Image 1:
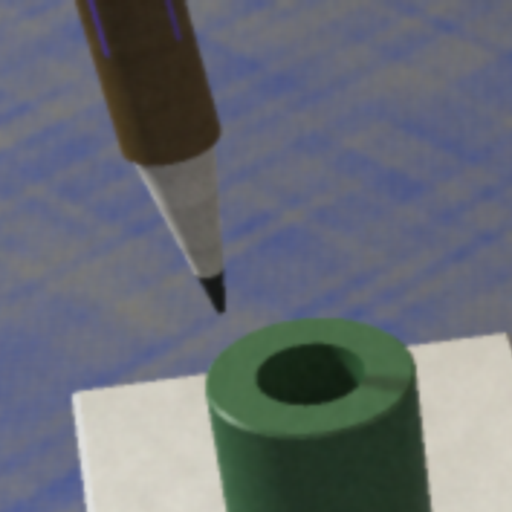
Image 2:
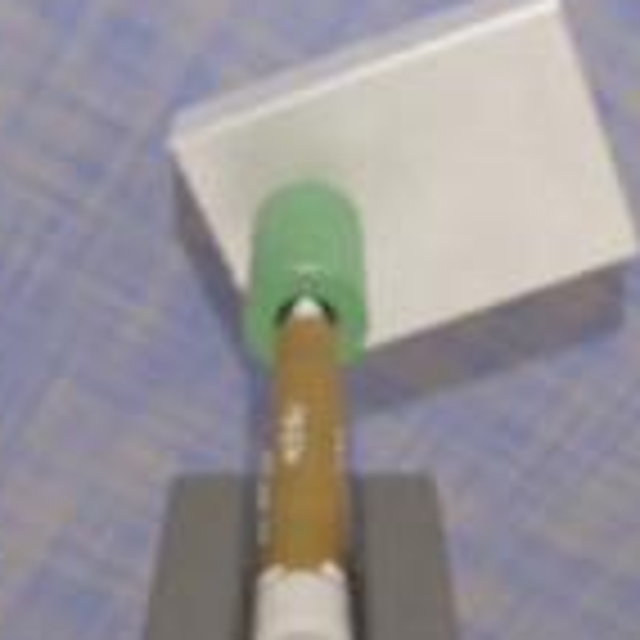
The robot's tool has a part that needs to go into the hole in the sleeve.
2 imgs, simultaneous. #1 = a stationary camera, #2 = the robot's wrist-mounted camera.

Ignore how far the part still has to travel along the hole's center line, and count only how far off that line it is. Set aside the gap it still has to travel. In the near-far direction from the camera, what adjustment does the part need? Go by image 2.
Move it farther from the camera.
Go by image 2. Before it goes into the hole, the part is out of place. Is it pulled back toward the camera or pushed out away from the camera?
Pulled back
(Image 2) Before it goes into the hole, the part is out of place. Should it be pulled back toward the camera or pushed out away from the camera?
Pushed out
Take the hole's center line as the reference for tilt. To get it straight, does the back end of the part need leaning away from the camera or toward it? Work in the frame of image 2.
Away from the camera
